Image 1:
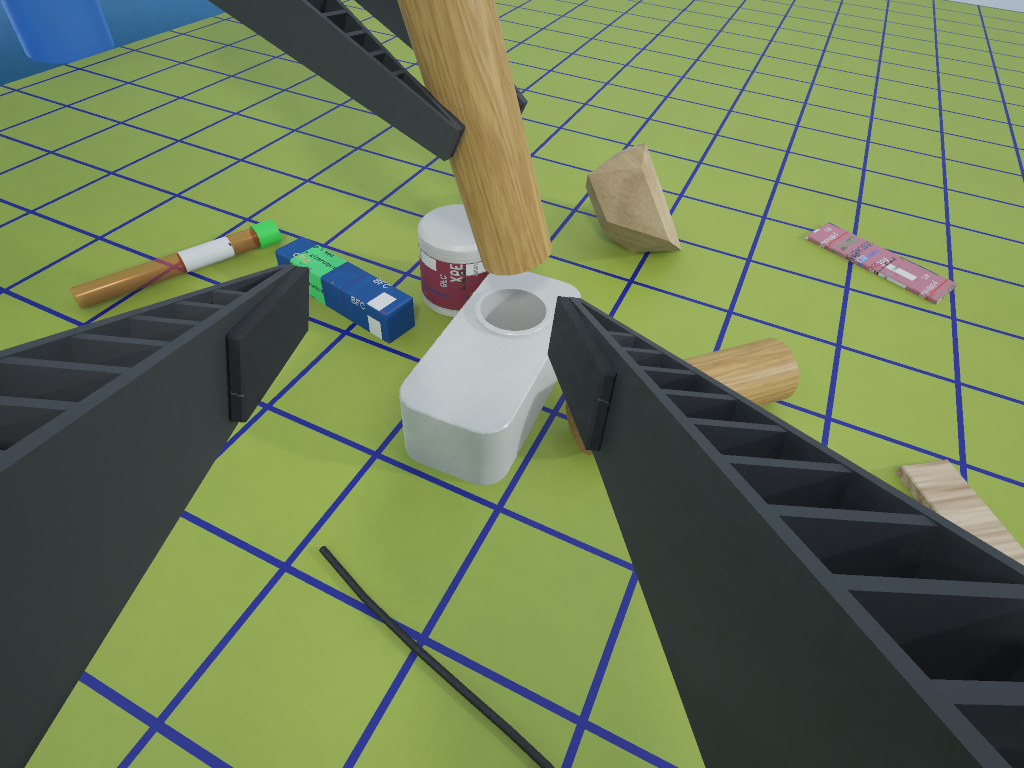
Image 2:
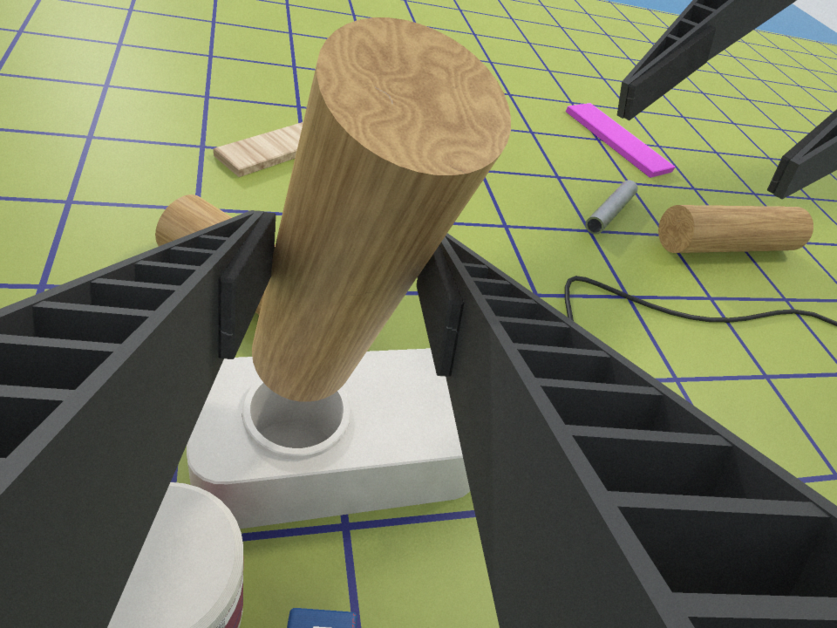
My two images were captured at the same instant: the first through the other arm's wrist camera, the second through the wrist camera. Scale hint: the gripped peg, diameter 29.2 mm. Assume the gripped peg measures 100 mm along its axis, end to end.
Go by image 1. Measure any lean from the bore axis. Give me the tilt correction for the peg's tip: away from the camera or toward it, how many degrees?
Away from the camera, 3°
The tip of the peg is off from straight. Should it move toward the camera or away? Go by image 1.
away
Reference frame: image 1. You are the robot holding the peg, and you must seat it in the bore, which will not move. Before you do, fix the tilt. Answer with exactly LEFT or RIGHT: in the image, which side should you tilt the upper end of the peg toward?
RIGHT
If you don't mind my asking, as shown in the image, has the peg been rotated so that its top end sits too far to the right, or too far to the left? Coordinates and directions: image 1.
Its top end sits 17° too far to the left.
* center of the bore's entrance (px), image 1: (513, 309)
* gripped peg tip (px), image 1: (516, 255)
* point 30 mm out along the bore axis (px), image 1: (517, 251)
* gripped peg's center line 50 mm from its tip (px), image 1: (483, 135)
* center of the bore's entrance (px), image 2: (297, 407)
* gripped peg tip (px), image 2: (304, 352)
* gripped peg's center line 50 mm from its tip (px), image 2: (342, 266)
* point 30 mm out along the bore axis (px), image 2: (305, 348)
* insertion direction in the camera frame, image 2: [-0.22, 0.67, 0.71]
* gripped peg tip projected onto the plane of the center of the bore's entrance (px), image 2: (297, 407)
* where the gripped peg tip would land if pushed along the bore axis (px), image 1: (513, 309)
